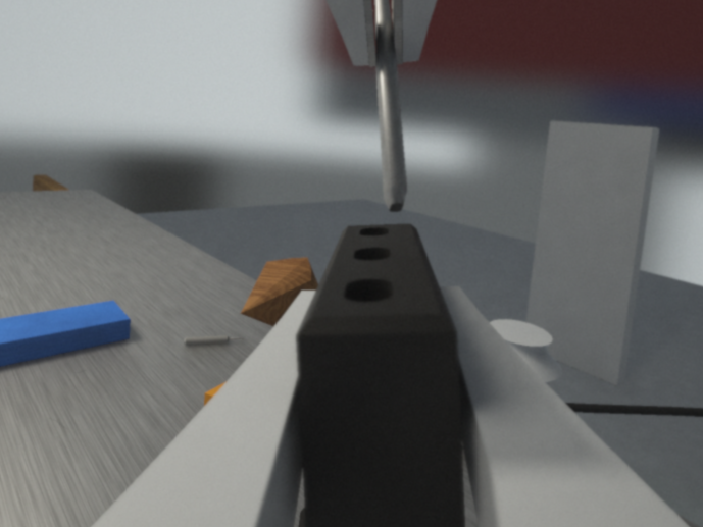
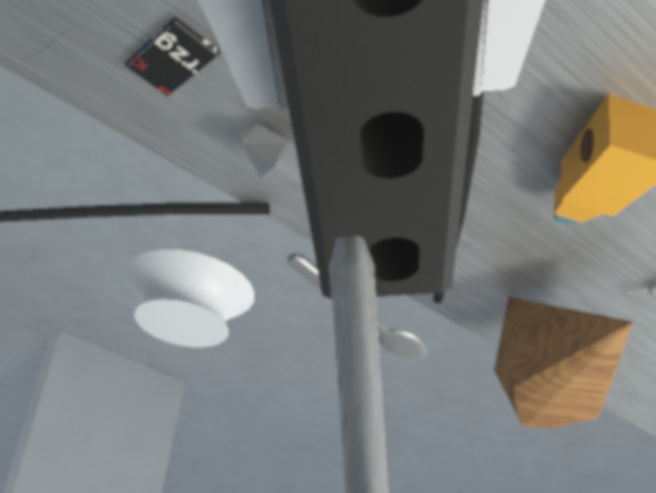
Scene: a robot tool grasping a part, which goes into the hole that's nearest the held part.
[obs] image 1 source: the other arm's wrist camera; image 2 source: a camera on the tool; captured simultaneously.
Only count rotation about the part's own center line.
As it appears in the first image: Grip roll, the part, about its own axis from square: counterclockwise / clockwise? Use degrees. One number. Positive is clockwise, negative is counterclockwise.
8
